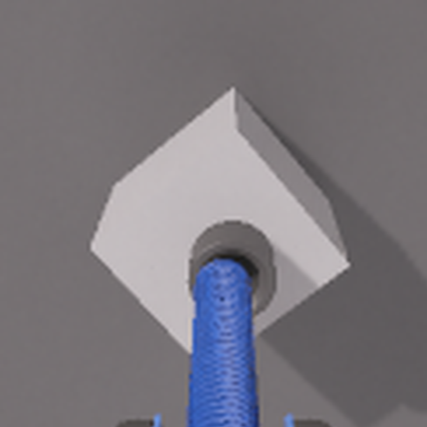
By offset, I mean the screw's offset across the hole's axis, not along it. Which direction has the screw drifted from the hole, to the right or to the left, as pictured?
It has drifted to the left.
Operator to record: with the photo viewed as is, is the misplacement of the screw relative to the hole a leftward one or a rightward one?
Leftward
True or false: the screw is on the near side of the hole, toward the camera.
True
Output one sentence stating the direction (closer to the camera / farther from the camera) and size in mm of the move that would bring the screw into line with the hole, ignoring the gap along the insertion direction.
Move it 4.8 mm farther from the camera.
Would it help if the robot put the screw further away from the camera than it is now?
Yes
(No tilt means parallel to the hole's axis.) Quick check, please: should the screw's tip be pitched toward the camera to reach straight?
No
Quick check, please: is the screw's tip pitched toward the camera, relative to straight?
Yes
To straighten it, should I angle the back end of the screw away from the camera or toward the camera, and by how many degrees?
Toward the camera, 2 degrees
